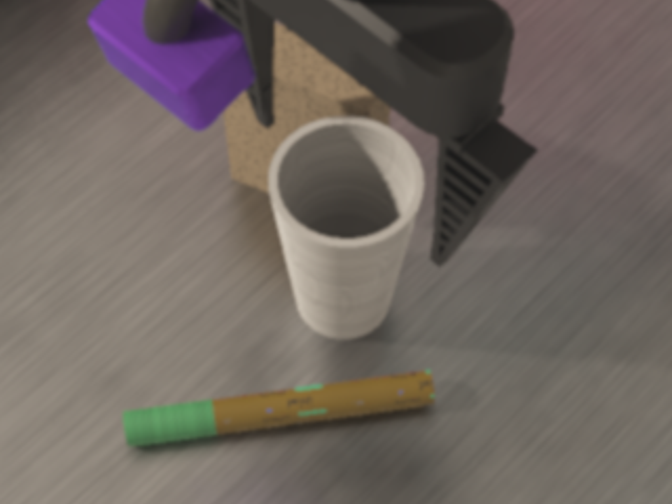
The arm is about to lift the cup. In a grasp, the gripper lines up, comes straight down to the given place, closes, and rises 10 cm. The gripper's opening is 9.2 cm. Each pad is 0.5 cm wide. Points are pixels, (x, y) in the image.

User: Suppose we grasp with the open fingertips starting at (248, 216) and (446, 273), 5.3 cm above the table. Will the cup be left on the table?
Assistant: No.
